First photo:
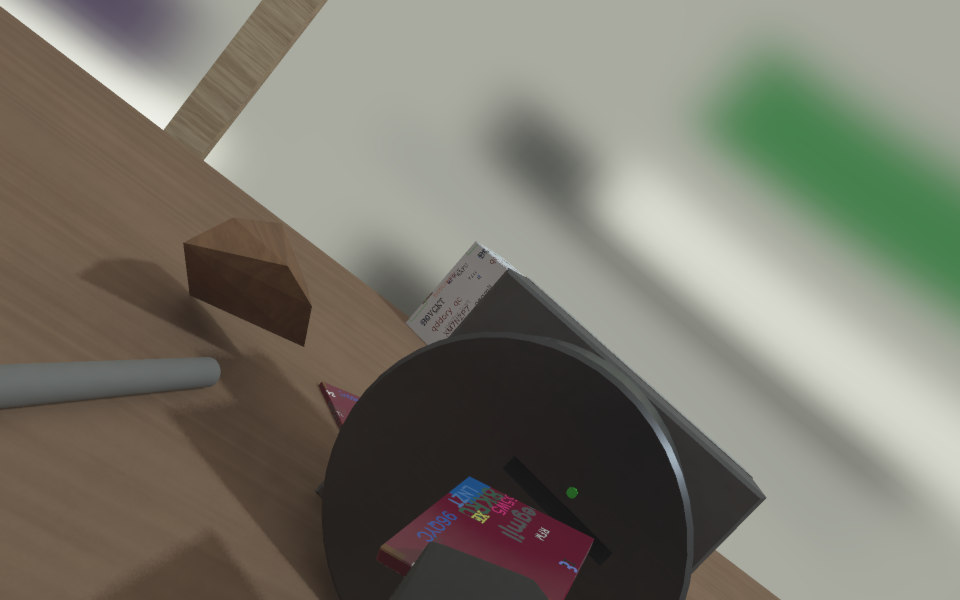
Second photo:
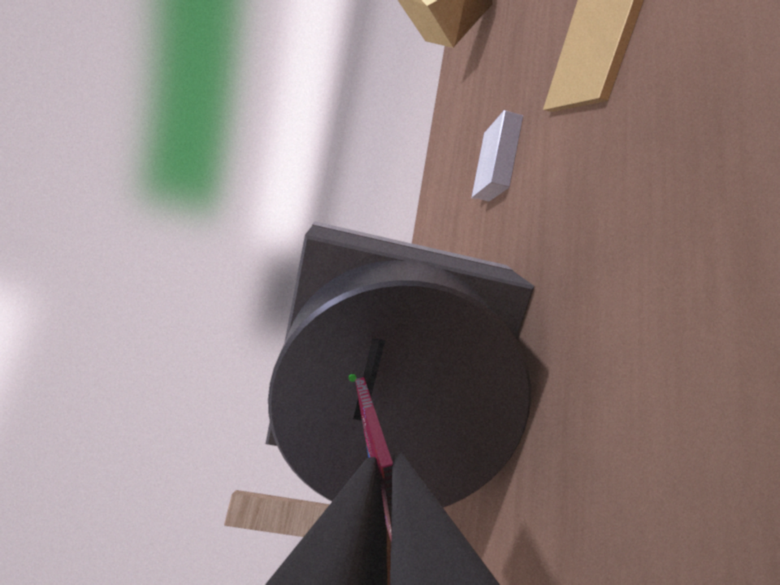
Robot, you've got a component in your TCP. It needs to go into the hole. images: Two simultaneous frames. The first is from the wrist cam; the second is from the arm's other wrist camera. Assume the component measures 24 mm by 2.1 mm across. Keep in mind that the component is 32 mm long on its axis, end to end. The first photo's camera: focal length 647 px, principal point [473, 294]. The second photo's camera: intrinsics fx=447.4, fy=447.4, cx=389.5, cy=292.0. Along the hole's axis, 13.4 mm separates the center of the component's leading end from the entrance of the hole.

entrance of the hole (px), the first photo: [556, 509]
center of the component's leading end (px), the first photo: [527, 511]
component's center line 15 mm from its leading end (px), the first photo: [498, 545]
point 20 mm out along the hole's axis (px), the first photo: [538, 538]
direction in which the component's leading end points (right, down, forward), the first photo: [0.38, -0.04, 0.93]
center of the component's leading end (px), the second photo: [366, 419]
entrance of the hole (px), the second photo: [368, 380]
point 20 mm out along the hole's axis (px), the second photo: [369, 419]
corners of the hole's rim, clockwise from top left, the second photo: [372, 337], [385, 340], [365, 421], [352, 419]
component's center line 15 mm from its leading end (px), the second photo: [377, 457]
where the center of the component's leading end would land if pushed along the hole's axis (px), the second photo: [365, 393]
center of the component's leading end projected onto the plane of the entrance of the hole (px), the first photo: [540, 494]
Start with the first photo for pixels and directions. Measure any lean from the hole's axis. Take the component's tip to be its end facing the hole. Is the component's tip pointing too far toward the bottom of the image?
No
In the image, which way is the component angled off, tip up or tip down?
Tip up
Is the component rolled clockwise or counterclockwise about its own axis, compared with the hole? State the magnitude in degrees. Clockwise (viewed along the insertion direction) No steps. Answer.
21° counterclockwise
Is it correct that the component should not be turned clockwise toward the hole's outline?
No
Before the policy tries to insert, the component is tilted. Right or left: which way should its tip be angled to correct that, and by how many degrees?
Left, 7 degrees
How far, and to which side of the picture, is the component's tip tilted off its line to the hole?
7° to the right
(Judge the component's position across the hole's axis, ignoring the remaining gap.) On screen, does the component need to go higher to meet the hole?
No
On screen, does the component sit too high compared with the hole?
Yes
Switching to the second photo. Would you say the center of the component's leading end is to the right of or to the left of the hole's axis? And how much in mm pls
1 mm left
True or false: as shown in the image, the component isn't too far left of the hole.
False
